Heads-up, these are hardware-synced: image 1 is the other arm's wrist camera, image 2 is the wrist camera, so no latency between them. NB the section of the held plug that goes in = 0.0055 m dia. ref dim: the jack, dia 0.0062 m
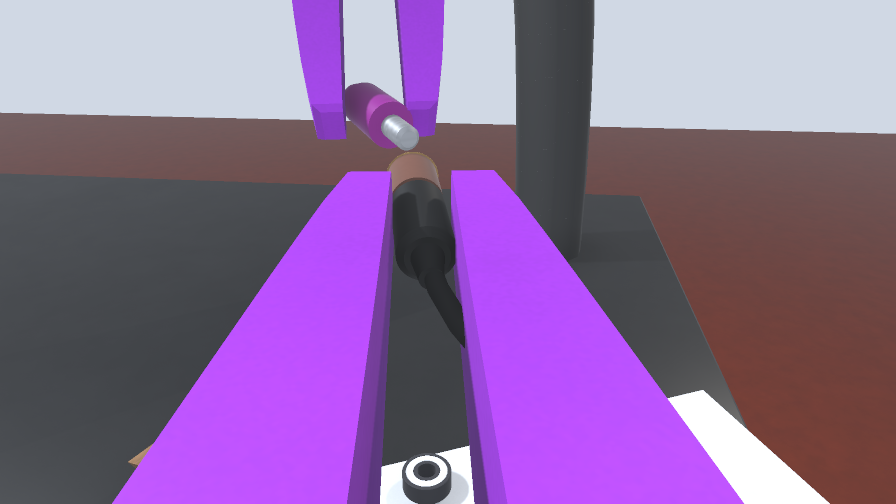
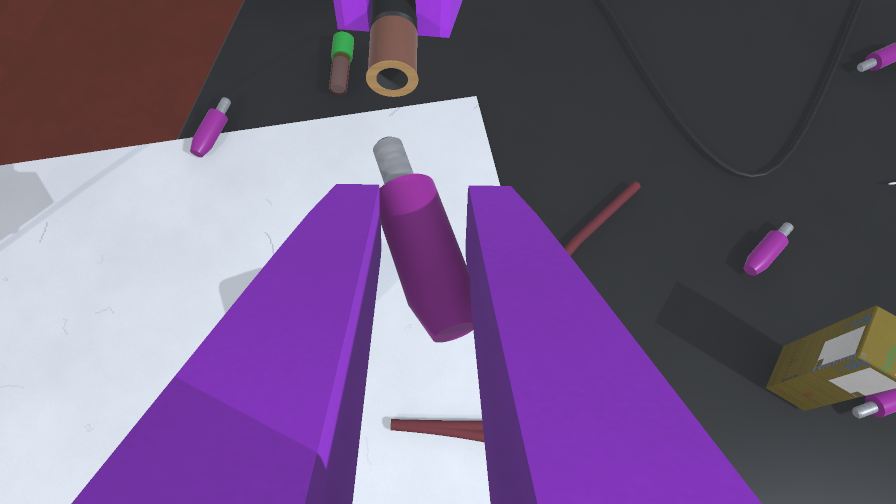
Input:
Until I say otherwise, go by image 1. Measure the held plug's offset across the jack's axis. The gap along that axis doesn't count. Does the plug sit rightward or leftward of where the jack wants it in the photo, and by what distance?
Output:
Rightward, 0.8 mm
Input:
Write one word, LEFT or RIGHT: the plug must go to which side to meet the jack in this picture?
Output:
LEFT
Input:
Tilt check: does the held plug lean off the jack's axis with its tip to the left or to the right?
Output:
right
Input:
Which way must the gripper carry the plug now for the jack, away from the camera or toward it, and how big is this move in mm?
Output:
Away from the camera, 1.8 mm.
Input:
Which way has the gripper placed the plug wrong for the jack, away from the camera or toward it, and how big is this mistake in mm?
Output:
Toward the camera, 1.8 mm.
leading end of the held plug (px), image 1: [409, 139]
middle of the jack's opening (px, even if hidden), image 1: [412, 176]
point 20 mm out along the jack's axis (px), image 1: [405, 142]
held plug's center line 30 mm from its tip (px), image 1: [364, 104]
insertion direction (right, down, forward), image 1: [0.12, 0.49, -0.87]
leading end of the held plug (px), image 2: [386, 143]
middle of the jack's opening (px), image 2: [392, 79]
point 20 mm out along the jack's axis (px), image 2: [389, 164]
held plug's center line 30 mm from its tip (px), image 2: [438, 289]
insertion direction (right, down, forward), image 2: [-0.01, -0.90, 0.44]
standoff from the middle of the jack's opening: 16.8 mm
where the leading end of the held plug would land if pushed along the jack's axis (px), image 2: [389, 72]
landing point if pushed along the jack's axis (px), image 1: [414, 167]
